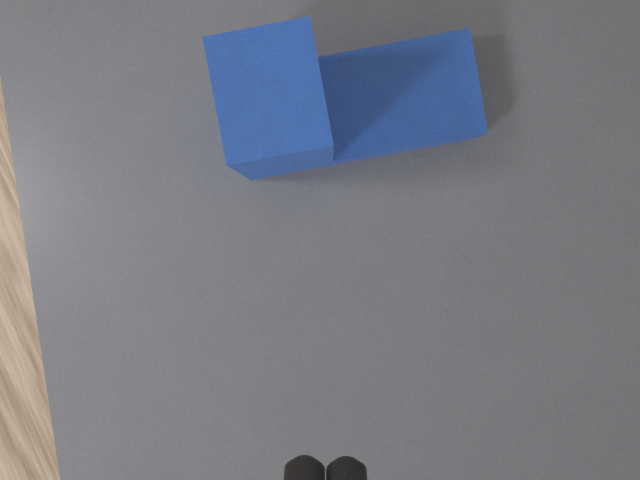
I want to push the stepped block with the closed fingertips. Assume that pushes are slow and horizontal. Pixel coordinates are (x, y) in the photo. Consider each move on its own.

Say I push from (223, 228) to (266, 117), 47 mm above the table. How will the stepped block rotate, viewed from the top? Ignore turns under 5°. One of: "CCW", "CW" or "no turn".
CW

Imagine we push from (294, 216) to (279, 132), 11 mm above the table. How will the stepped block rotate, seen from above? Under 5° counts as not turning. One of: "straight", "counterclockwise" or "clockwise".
clockwise

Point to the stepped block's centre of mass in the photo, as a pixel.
(312, 106)

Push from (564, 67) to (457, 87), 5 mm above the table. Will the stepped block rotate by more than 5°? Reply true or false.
false

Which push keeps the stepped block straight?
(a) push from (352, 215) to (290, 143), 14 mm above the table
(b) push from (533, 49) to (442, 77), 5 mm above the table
(b)
